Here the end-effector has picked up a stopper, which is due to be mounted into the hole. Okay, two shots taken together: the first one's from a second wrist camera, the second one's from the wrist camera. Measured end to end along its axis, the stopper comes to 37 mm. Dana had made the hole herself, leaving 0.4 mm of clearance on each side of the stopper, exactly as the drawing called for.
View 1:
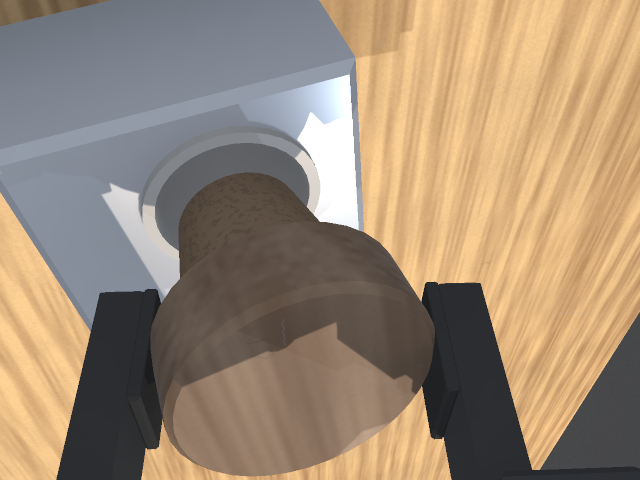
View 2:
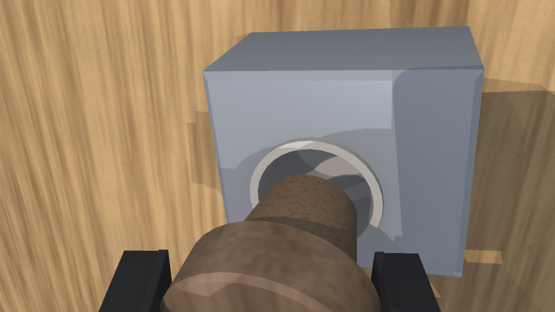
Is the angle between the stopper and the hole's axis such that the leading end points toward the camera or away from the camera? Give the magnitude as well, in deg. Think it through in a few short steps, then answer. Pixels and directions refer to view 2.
If it were straight, the stopper would be seen about 36° from end-on
It's seen about 43° from end-on
Its rear end leans 43 - 36 = 7° away from the camera, so its leading end points toward the camera
Answer: Toward, 7°
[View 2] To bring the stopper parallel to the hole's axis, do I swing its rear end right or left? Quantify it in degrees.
0°
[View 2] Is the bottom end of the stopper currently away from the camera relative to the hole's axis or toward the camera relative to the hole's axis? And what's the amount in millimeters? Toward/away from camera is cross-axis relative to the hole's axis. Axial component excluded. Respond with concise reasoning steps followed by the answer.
View 2: leading end at (310, 212), hole at (314, 201)
View 1: leading end at (240, 225), hole at (234, 206)
Let g be the gap along the axis, d the offset away from view 2's camera, and s the offset to the right in view 2
s ≈ 0.0 mm
In view 2 it looks 2.6 mm out along the axis: 0.57 g + 0.82 d = 2.6
In view 1 it looks 3.3 mm out along the axis: 0.7 g - 0.66 d - 0.26 s = 3.3
Solving: g = 4.7 mm, d = -0.1 mm
Answer: Toward, 0.1 mm
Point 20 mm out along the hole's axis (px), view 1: (262, 292)
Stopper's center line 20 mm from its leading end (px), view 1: (273, 305)
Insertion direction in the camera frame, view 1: [-0.30, -0.71, 0.64]
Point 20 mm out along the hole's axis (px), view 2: (294, 255)
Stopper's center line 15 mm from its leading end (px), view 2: (293, 260)
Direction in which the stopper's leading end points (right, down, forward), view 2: [0.28, -0.55, 0.78]
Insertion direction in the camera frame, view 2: [0.25, -0.46, 0.85]
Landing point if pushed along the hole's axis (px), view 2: (314, 201)
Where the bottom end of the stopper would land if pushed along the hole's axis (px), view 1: (234, 206)
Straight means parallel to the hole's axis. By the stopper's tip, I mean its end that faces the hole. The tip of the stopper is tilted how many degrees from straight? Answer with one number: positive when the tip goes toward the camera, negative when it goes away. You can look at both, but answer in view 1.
-7°
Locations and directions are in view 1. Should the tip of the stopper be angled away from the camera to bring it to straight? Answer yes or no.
no
